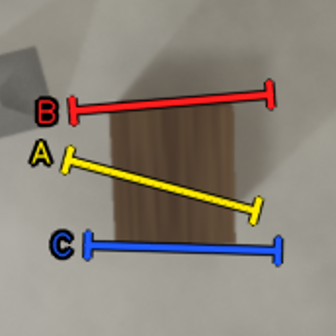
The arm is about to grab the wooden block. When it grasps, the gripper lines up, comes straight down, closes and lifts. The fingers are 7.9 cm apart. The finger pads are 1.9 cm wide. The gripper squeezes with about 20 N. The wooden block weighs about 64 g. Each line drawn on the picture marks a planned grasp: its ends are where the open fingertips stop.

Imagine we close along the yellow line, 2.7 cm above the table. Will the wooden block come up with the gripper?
Yes
